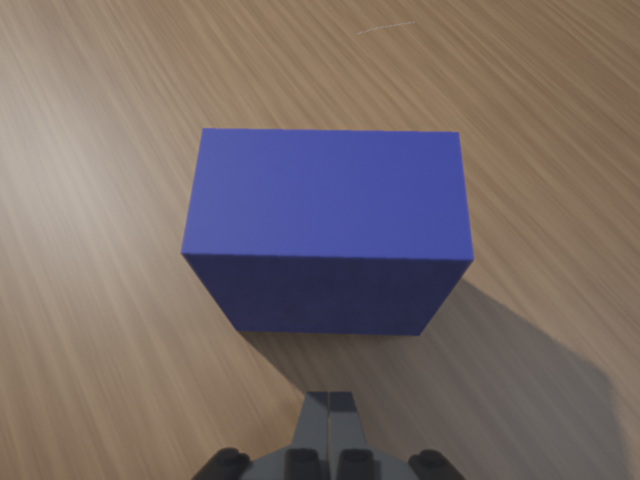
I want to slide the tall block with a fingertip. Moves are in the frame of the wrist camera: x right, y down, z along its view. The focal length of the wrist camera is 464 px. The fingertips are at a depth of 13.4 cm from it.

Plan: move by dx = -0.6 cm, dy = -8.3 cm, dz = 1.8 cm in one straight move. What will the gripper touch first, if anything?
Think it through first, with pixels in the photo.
Path of the gripper's tip: (329, 426) to (309, 150)
Height above the table: 1.0 cm to 3.0 cm
After 2.2 cm, a finger hits the tall block at (343, 314).
Answer: The tall block
